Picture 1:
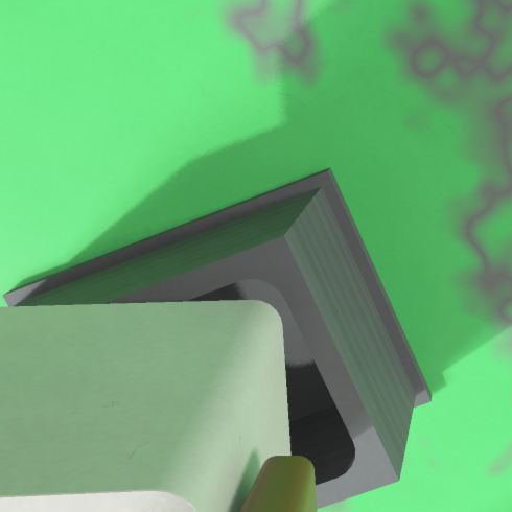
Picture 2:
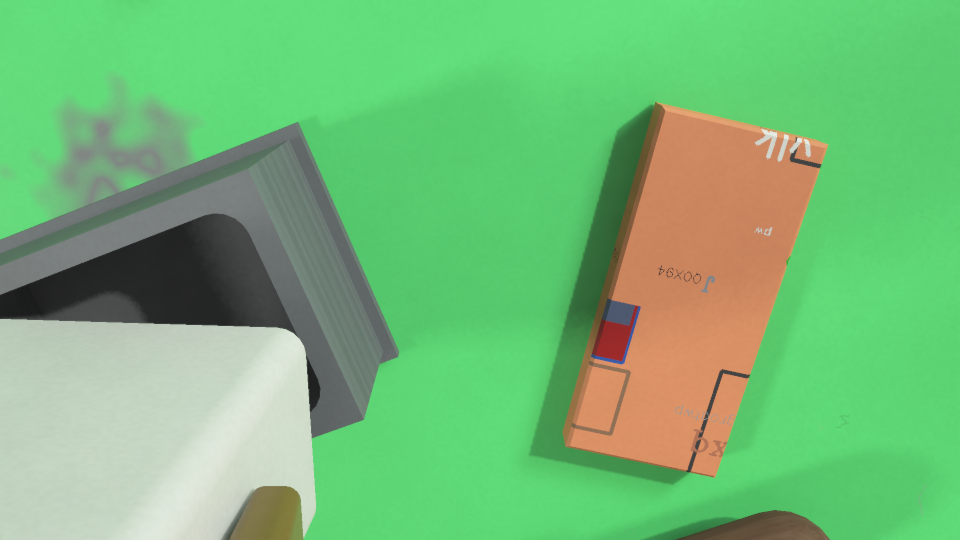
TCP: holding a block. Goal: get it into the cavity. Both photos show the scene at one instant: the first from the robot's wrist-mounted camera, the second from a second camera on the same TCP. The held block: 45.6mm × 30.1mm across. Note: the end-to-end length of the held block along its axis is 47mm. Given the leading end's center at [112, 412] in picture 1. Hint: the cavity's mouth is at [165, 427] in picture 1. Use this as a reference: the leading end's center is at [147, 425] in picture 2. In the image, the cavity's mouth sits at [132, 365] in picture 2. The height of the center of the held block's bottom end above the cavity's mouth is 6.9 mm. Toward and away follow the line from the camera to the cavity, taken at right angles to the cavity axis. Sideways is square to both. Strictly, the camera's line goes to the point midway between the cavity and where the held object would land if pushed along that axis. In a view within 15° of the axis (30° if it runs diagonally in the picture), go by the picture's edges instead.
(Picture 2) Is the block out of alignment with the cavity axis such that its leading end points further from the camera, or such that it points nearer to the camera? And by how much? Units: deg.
nearer, 5°
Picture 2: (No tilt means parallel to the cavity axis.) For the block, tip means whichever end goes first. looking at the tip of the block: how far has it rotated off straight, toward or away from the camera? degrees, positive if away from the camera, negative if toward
-5°
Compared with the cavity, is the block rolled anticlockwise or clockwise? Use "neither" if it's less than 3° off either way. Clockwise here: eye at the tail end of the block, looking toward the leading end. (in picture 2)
clockwise
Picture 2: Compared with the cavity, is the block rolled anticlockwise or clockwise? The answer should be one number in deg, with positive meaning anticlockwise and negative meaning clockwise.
-21
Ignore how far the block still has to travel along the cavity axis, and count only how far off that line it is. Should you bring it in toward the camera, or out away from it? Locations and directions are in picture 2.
In toward the camera
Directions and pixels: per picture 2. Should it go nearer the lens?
Yes
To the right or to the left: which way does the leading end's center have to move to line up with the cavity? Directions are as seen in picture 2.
left
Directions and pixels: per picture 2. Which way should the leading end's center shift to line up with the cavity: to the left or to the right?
left
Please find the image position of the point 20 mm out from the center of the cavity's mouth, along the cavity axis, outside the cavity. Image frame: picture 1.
[108, 508]
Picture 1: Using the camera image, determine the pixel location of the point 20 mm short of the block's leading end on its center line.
[55, 491]
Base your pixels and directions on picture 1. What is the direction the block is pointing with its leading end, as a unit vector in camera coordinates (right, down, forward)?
[-0.09, -0.25, 0.96]
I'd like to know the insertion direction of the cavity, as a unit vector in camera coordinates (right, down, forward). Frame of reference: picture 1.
[0.00, -0.28, 0.96]
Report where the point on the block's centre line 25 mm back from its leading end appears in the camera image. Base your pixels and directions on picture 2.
[49, 533]
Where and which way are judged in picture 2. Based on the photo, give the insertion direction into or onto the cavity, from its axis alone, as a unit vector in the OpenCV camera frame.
[0.00, -0.28, 0.96]
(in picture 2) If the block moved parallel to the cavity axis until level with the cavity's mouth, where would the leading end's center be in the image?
[164, 403]
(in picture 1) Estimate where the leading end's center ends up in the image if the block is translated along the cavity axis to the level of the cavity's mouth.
[131, 388]
